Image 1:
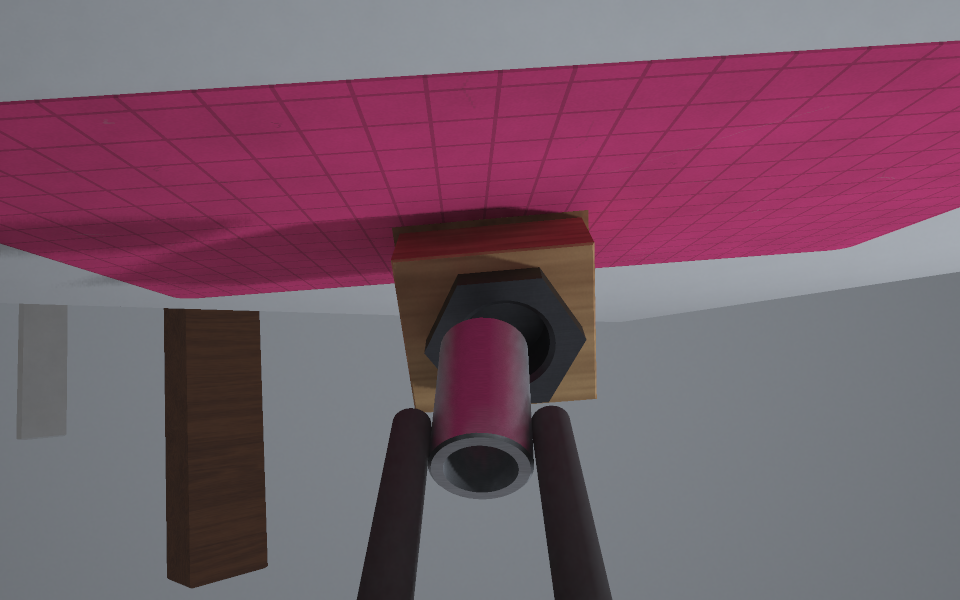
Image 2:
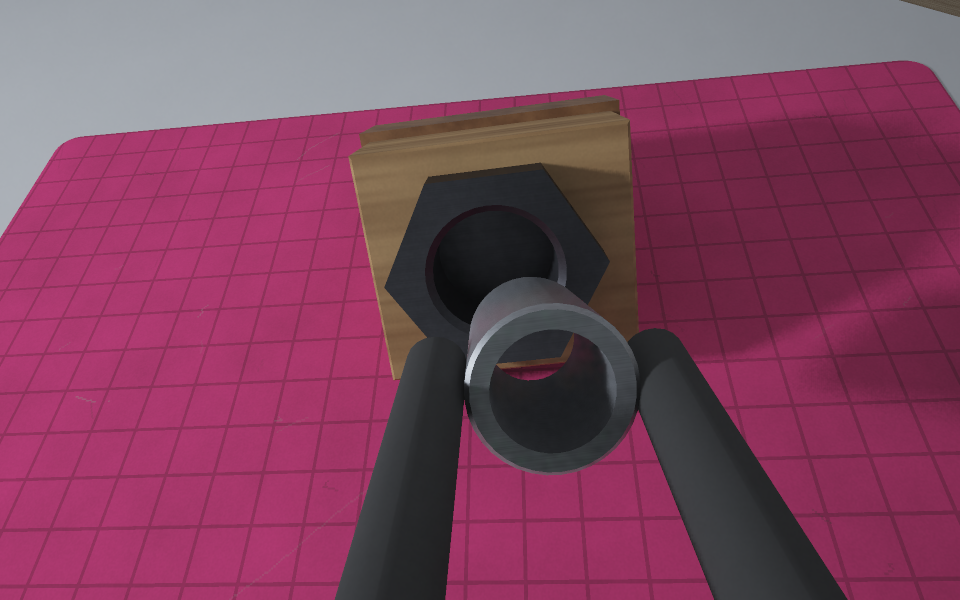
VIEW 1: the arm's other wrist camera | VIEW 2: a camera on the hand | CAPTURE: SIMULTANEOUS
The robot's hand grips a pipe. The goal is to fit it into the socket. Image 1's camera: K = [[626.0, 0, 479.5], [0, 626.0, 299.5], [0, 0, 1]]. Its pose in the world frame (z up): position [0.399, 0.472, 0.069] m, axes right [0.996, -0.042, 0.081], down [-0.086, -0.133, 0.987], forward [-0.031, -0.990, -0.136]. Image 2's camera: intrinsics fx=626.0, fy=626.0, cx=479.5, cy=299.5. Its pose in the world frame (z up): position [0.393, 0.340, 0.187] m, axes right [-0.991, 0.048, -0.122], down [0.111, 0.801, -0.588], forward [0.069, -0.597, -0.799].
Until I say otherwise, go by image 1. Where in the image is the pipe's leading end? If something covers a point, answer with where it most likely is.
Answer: (483, 351)
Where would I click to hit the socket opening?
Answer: (505, 346)
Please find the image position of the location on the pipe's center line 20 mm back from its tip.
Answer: (482, 394)
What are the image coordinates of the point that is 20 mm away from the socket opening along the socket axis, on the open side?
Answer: (507, 374)
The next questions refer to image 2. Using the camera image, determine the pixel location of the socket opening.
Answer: (495, 274)
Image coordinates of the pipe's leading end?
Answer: (530, 337)
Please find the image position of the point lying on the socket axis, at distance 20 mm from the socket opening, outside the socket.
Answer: (495, 301)
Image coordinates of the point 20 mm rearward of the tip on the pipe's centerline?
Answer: (537, 355)
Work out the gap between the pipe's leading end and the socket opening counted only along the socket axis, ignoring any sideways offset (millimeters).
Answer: 20.6
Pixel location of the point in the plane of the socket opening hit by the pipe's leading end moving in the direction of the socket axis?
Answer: (526, 306)
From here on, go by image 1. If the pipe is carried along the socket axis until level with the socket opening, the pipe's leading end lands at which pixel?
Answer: (483, 324)
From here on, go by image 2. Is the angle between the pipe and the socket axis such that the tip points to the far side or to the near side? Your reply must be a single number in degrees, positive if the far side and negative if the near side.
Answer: +14
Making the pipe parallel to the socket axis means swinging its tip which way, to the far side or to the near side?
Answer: Near side
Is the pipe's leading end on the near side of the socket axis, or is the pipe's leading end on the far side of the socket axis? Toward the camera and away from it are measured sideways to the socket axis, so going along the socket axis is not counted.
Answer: Far side
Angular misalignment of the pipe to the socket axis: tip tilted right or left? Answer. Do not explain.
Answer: Left
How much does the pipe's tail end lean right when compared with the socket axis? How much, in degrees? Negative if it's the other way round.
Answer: +2
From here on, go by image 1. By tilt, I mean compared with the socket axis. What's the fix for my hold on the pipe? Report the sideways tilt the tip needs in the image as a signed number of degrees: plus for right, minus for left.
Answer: -3°
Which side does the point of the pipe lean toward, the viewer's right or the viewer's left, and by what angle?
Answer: The viewer's right, 3°
